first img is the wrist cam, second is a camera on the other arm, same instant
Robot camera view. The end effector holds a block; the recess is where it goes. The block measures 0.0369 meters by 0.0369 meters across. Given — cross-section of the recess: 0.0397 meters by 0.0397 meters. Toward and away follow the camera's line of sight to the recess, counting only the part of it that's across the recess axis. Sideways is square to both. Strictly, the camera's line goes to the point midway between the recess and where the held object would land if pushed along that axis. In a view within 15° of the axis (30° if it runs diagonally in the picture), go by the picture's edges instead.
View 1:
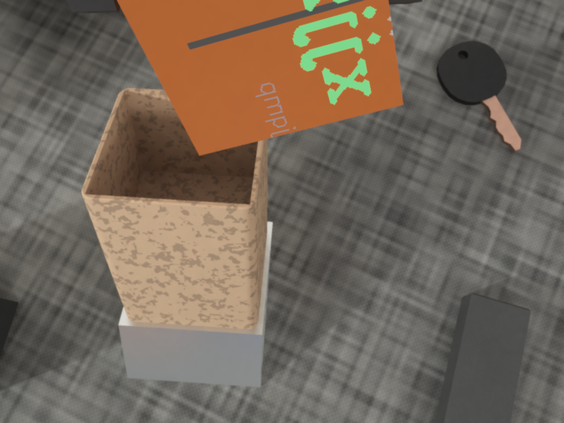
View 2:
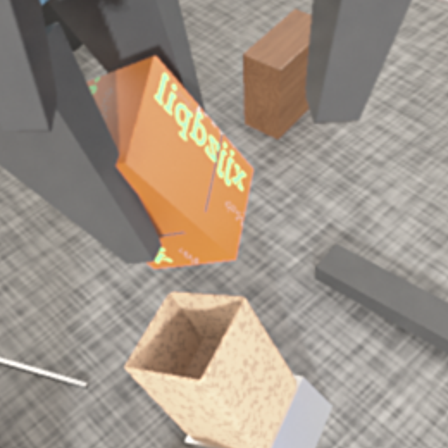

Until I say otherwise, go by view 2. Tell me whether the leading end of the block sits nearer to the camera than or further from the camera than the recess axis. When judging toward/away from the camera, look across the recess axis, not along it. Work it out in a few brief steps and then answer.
View 2: tip at (203, 220), recess at (184, 333)
View 1: tip at (291, 70), recess at (181, 142)
Let g be the gap along the axis, d the offset away from view 2's camera, and s the offset to the right in view 2
s ≈ 31.1 mm
In view 2 it looks 28.9 mm out along the axis: 0.77 g + 0.64 d - 0.05 s = 28.9
In view 1 it looks 23.2 mm across the axis (right is positive): 0.8 d + 0.59 s = 23.2
Solving: g = 34.5 mm, d = 6.1 mm
Answer: Further
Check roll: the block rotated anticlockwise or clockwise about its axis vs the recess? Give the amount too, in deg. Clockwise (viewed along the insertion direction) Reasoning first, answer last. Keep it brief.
Across its tip, its midline runs from (193, 265) to (212, 178)
Matched to the recess, that would run from (188, 265) to (217, 177)
So it's rolled about 7° anticlockwise
Answer: 7° anticlockwise
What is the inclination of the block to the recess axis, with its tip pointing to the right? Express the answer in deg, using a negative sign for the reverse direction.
13
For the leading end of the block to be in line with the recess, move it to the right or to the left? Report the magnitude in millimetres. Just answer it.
31.1 mm left
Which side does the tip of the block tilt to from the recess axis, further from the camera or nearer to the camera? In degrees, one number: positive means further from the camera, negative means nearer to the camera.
11
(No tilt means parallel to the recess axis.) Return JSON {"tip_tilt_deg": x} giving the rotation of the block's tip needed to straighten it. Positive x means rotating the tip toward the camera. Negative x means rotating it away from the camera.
{"tip_tilt_deg": 11}
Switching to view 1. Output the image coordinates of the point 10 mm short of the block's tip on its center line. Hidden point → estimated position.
(277, 26)
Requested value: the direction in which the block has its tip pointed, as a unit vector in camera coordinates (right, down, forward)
[0.27, 0.63, 0.73]
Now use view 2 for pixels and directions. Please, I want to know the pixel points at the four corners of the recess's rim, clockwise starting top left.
(170, 293), (243, 298), (200, 380), (125, 366)
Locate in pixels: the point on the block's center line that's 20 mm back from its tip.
(171, 191)
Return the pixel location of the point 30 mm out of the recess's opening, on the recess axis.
(146, 284)
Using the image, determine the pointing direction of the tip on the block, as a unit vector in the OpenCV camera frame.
[0.54, 0.35, 0.77]
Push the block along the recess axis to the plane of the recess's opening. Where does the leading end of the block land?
(241, 282)
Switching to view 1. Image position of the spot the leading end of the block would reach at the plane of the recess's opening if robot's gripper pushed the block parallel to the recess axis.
(286, 189)
